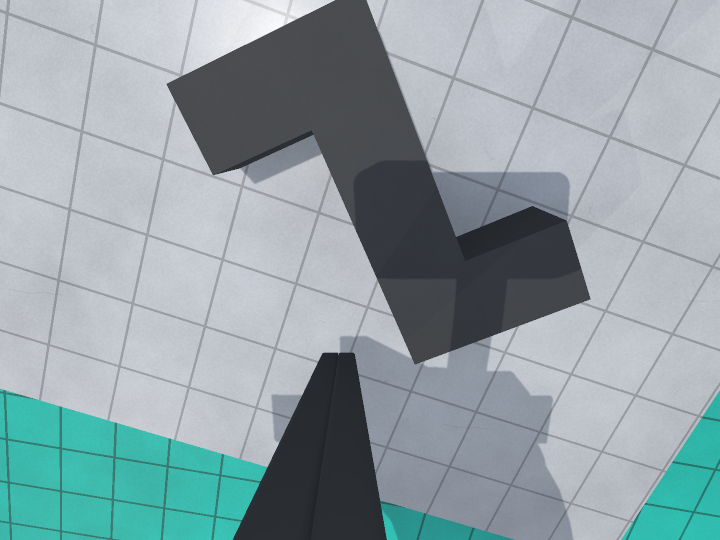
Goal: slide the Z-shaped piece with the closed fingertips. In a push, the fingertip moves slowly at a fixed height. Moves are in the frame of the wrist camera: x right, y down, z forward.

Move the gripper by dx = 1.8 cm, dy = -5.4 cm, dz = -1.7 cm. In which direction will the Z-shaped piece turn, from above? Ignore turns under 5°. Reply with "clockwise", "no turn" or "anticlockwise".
anticlockwise

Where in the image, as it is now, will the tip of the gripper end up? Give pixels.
[395, 193]
